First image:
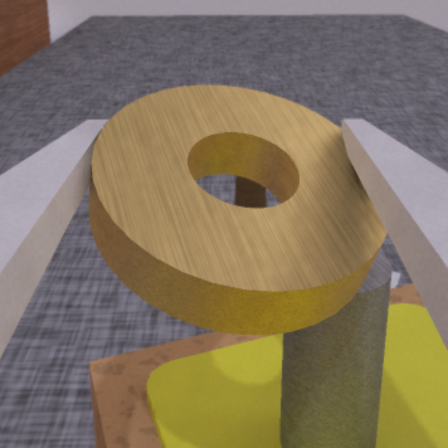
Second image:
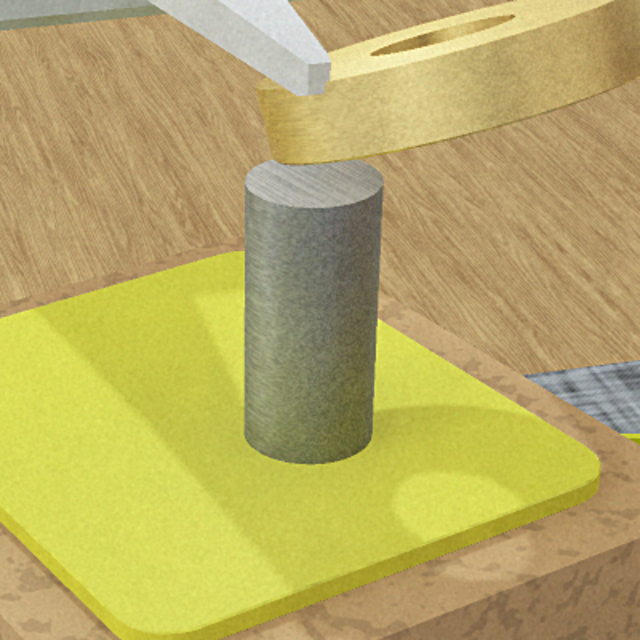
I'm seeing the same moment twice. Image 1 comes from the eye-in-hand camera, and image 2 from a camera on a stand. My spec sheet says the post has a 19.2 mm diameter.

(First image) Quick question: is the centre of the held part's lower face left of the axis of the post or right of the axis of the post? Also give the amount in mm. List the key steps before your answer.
Lower end at [232, 210], post at [337, 262]
Gap along the axis ≈ 9.2 mm
Pushed straight on, it lands at [232, 254]
Its miss has a component of 105.4 px left
Scale that way ≈ 5.4 px/mm
Offset = 105.4 / 5.4 = 19.5 mm
Final answer: left, 19.5 mm
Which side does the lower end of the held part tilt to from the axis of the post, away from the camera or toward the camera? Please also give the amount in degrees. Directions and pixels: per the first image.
away, 17°
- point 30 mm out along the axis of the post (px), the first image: [347, 106]
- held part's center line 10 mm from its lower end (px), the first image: [243, 169]
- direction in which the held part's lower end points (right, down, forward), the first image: [-0.18, 0.81, 0.56]
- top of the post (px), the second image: [313, 180]
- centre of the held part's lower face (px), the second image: [458, 110]
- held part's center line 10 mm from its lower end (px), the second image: [443, 39]
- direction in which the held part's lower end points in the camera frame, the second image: [0.27, 0.93, 0.24]
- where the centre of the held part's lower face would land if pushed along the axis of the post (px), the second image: [454, 173]
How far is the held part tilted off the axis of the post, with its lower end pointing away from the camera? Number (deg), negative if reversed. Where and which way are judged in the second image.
-14
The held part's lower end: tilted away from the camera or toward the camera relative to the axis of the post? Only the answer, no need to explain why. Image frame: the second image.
toward
